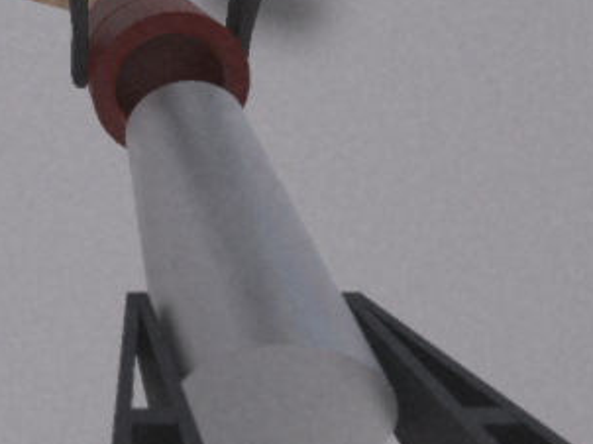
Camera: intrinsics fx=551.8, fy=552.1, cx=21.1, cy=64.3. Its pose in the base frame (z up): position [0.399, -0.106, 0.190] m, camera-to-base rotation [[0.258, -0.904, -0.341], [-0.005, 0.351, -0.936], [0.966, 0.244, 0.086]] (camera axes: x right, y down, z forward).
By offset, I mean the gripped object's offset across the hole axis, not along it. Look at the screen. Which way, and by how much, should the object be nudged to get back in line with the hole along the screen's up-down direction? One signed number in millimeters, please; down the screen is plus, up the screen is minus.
-5.7 mm

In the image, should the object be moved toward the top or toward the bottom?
Top

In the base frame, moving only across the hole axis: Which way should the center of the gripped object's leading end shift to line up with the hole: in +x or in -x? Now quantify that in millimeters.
+x, 5.6 mm

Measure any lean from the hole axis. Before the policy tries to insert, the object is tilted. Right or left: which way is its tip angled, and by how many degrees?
Right, 5 degrees

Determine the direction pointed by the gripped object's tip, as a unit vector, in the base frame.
[0.11, -0.99, 0.06]

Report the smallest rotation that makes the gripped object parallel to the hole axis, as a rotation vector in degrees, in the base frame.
[3, 0, -8]

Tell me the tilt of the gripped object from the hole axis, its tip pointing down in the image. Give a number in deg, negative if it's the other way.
-7

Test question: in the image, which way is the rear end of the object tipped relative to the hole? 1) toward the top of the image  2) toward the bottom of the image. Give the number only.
2

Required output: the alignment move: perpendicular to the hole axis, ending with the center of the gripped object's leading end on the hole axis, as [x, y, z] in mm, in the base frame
[5.6, -0.2, -1.2]
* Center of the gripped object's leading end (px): (185, 133)
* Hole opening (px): (171, 88)
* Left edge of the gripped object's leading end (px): (126, 130)
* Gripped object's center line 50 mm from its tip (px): (232, 279)
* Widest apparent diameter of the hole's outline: 113 px
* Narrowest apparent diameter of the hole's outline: 100 px
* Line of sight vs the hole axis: 26°
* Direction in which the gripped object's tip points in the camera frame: [0.09, -0.43, 0.90]
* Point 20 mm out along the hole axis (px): (190, 116)
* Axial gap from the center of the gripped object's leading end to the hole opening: 18.5 mm
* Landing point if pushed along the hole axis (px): (168, 106)
